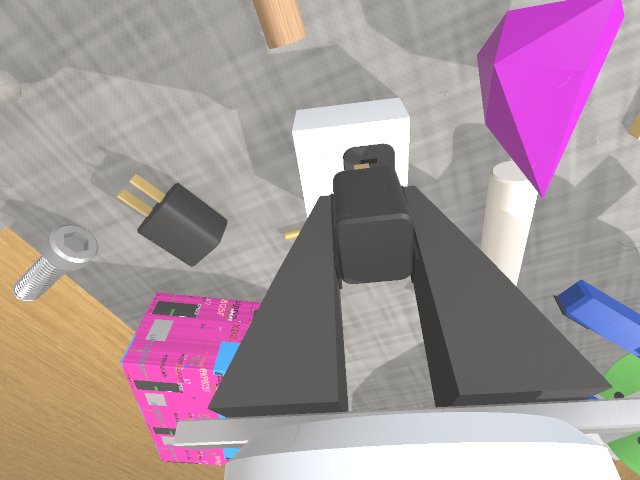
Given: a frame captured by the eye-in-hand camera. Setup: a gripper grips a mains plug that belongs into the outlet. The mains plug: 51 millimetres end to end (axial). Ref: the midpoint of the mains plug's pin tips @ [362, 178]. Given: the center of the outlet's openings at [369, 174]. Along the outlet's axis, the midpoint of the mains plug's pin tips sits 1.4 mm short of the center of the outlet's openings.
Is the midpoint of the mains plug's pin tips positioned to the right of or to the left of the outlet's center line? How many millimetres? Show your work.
Tip at [362, 178], outlet at [369, 174]
Gap along the axis ≈ 1.4 mm
Pushed straight in, it lands at [362, 177]
Its miss has a component of 7.6 px to the left
Scale that way ≈ 2.31 px/mm
Offset = 7.6 / 2.31 = 3.3 mm
So: Left, 3.3 mm
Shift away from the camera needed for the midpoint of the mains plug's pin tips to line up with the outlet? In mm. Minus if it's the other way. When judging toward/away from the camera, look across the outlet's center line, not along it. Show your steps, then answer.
Tip at [362, 178], outlet at [369, 174]
Gap along the axis ≈ 1.4 mm
Pushed straight in, it lands at [362, 177]
Its miss has a component of 0.7 px further from the camera
Scale that way ≈ 2.02 px/mm
Offset = 0.7 / 2.02 = 0.3 mm
So: -0.3
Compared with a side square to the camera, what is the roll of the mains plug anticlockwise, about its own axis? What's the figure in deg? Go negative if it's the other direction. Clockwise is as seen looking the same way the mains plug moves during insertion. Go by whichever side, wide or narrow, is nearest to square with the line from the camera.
-5
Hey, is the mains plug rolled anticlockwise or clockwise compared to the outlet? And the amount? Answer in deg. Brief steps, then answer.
Across its tip, its midline runs from [355, 179] to [369, 177]
Matched to the outlet, that would run from [355, 179] to [369, 178]
So it's rolled about 1° anticlockwise
So: Anticlockwise, 1°
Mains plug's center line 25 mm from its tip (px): [367, 209]
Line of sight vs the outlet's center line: 29°
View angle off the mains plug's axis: 28°
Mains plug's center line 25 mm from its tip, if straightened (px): [367, 210]
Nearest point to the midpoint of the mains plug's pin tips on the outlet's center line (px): [369, 176]
